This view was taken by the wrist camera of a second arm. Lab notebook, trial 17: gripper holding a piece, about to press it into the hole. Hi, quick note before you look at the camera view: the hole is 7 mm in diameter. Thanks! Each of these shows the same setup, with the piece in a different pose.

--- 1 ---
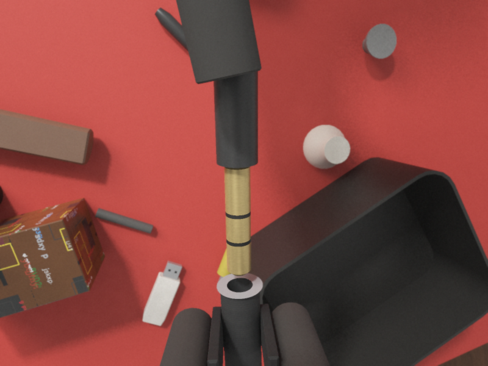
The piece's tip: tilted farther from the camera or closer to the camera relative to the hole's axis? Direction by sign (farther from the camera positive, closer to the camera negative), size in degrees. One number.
1
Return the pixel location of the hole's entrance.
[239, 285]
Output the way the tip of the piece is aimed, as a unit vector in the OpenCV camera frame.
[0.01, 0.95, 0.31]
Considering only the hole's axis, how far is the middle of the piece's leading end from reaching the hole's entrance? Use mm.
4.1 mm

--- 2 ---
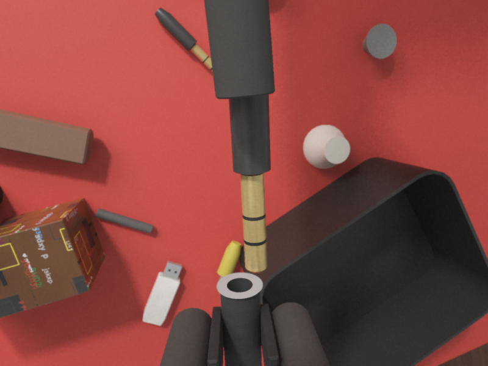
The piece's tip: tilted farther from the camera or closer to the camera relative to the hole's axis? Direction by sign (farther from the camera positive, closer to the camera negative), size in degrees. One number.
1
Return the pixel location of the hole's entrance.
[239, 285]
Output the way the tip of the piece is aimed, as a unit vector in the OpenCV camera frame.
[0.05, 0.95, 0.31]
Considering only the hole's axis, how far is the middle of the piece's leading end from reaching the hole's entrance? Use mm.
0.2 mm

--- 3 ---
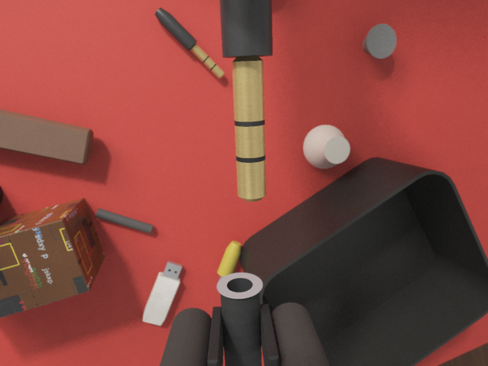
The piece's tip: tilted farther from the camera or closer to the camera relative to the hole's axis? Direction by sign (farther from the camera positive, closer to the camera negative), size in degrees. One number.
0
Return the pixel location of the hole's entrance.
[239, 285]
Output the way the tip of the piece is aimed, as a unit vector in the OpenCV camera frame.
[0.04, 0.95, 0.30]
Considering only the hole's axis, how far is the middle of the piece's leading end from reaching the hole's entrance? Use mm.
27.8 mm

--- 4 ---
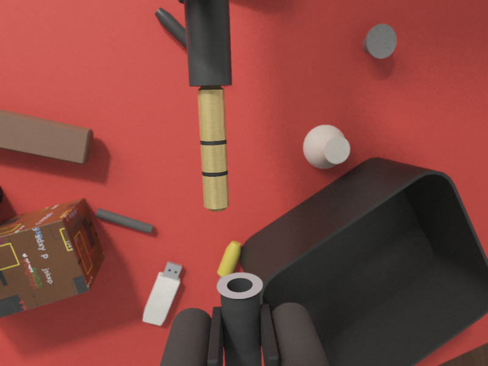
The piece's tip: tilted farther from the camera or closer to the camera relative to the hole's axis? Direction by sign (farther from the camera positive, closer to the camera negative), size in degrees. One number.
-4
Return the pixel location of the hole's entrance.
[239, 285]
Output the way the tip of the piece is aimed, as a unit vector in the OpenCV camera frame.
[0.03, 0.97, 0.23]
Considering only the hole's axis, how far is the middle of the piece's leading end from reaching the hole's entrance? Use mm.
22.1 mm

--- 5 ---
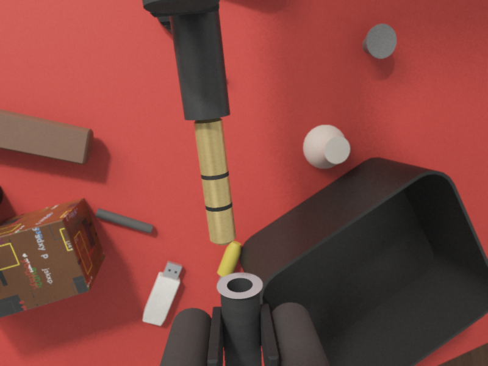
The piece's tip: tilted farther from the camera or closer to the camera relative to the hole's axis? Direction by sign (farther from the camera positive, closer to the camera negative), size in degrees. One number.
0
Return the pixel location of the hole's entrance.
[239, 285]
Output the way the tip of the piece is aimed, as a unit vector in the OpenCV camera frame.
[0.10, 0.95, 0.29]
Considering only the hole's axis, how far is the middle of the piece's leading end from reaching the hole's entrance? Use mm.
15.9 mm

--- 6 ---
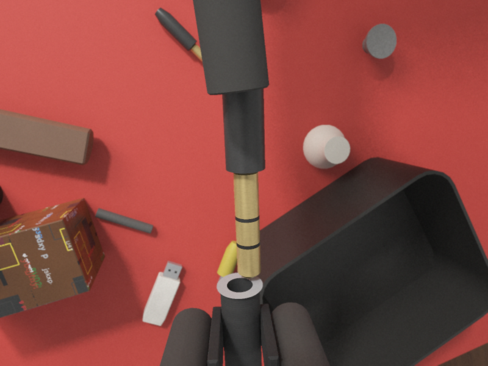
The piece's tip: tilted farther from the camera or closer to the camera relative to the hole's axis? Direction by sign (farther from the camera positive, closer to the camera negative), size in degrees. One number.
-1
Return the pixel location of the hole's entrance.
[239, 285]
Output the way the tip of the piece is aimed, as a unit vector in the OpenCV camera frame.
[0.04, 0.96, 0.28]
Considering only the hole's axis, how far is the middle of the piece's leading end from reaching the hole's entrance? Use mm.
1.5 mm
